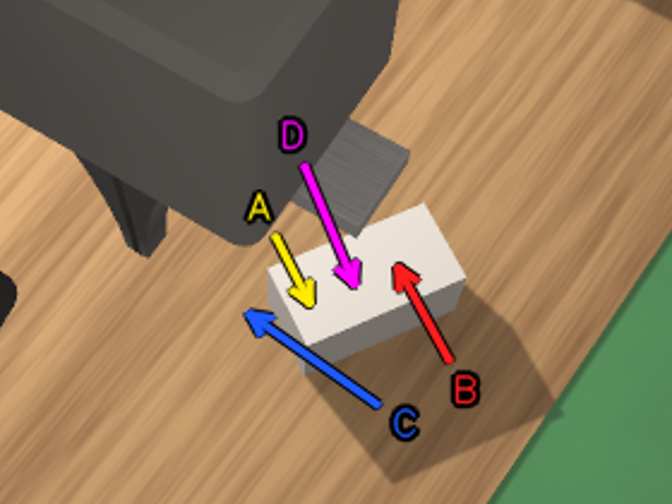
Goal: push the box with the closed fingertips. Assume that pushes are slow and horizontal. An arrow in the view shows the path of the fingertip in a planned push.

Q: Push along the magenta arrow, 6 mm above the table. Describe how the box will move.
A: It slides along with almost no turn.
